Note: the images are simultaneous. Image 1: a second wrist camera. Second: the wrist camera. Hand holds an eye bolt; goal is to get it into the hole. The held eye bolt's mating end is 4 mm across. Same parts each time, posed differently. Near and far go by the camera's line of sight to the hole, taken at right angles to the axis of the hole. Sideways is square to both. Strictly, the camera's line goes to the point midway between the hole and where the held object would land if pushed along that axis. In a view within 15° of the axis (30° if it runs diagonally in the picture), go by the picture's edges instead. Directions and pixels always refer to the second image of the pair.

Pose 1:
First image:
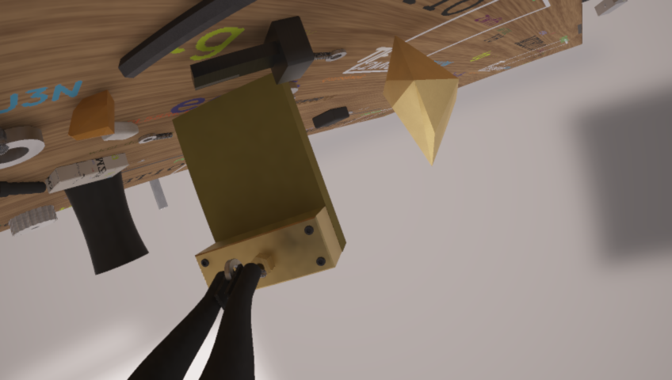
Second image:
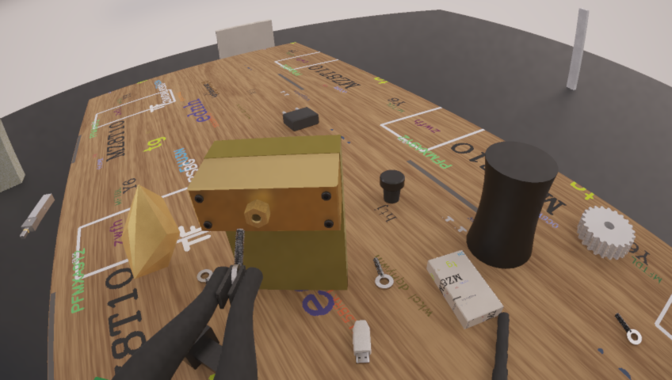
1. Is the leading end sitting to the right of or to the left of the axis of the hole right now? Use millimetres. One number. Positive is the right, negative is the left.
-5.1
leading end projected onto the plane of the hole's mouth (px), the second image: [245, 216]

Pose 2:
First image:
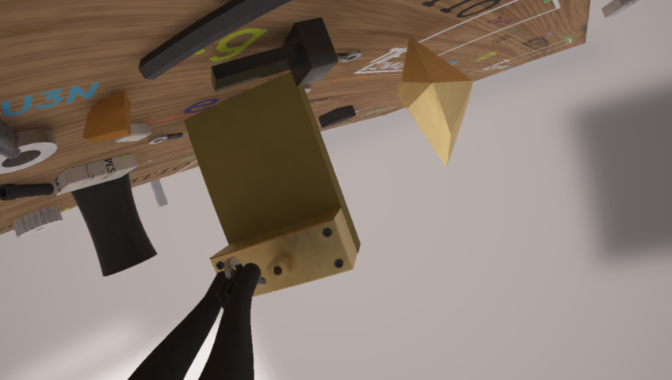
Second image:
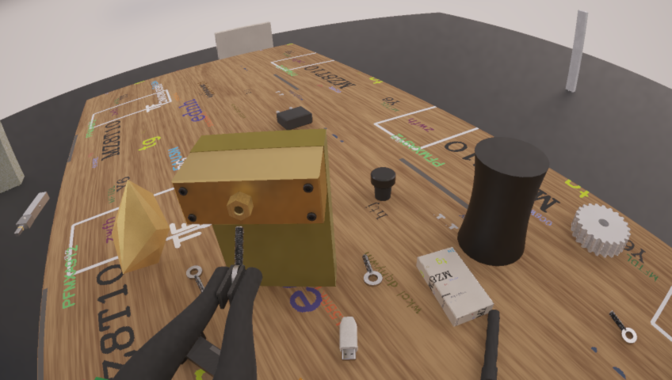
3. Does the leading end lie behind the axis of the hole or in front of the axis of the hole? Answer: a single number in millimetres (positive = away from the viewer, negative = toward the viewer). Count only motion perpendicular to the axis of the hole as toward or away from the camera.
-1.9
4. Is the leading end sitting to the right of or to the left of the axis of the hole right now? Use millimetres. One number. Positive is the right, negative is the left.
3.2
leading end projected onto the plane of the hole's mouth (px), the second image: [245, 210]

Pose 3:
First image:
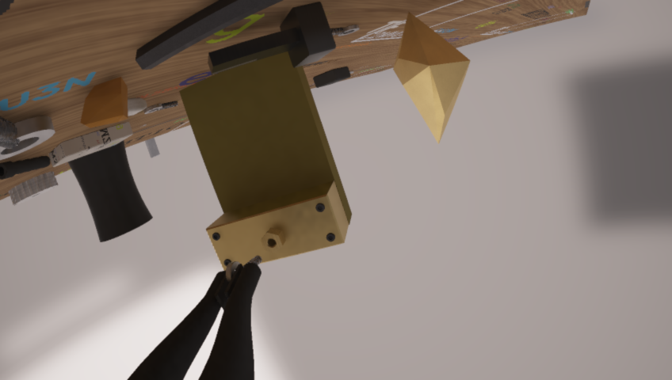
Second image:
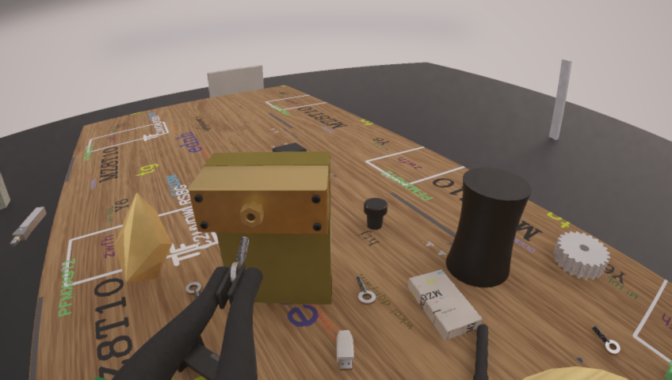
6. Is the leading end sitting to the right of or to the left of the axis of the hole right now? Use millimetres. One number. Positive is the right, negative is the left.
1.1
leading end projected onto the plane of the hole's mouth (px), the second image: [252, 217]
